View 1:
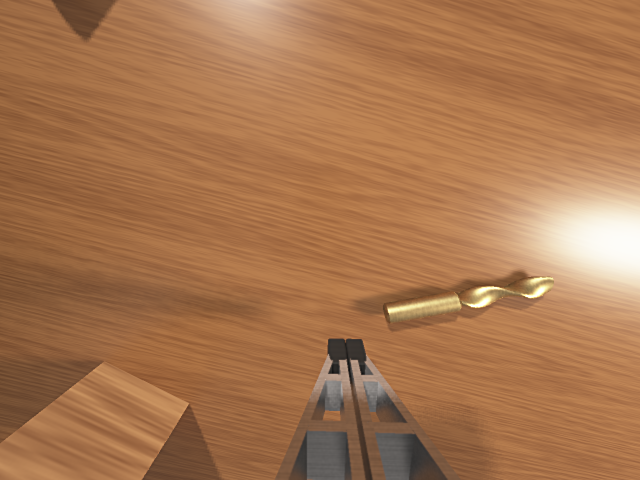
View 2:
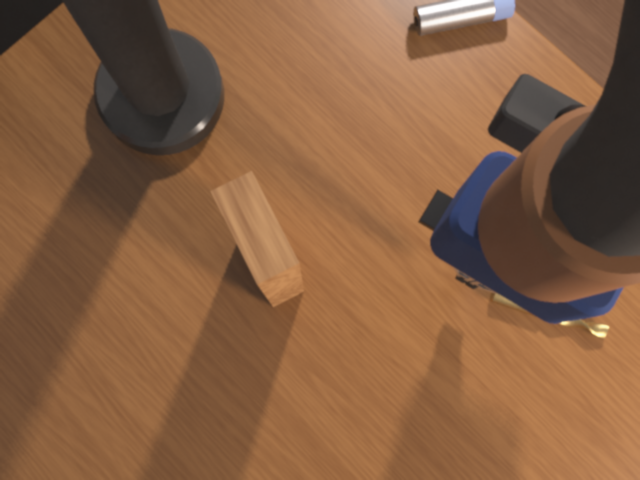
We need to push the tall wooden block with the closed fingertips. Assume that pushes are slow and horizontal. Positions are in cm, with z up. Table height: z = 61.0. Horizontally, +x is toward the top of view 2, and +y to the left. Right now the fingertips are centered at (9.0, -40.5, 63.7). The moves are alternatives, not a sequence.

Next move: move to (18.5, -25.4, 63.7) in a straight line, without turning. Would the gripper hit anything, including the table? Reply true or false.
false

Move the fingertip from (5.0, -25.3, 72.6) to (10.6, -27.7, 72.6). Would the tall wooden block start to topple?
Yes.
